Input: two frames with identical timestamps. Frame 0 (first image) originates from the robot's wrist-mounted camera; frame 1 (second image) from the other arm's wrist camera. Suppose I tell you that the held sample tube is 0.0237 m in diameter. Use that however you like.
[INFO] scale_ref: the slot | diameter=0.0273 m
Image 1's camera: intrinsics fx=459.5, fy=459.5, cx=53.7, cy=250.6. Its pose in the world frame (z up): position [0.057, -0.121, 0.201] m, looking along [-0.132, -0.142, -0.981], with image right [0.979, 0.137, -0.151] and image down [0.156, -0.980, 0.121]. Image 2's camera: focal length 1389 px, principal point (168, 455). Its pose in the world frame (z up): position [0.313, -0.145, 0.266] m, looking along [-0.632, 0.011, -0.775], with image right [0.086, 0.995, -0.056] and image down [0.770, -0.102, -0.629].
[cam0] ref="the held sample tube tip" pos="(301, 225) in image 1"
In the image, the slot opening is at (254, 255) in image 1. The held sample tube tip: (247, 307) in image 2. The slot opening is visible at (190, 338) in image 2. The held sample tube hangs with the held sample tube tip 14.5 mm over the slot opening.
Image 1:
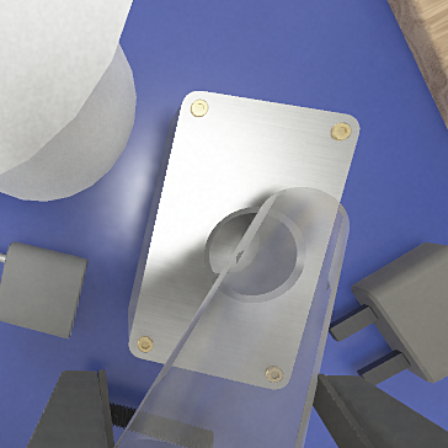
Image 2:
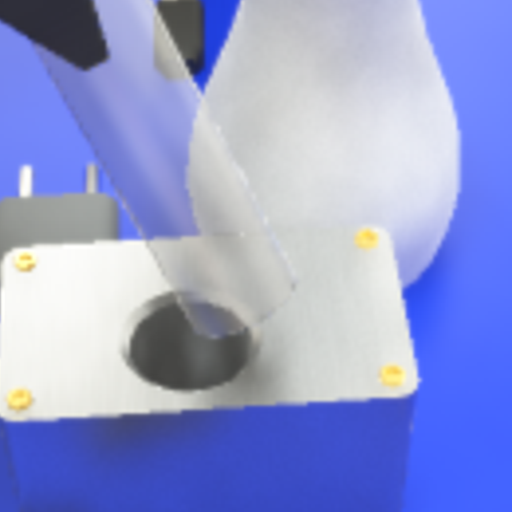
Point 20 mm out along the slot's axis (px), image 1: (273, 264)
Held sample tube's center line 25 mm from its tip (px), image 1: (284, 264)
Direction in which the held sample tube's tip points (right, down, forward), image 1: [0.55, -0.43, 0.72]
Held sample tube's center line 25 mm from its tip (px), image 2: (191, 205)
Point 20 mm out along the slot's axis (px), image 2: (186, 271)
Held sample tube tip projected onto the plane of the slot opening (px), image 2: (248, 355)
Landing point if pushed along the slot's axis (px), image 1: (283, 222)
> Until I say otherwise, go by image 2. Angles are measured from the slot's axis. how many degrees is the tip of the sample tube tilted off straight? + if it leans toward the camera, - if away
+22°
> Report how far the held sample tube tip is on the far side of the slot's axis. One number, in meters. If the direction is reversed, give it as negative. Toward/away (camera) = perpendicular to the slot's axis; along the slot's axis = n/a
-0.0058
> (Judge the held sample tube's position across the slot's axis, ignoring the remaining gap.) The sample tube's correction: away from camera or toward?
Away from the camera.
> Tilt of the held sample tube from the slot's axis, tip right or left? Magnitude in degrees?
Right, 25°
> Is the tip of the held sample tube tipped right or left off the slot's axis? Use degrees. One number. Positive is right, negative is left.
+25
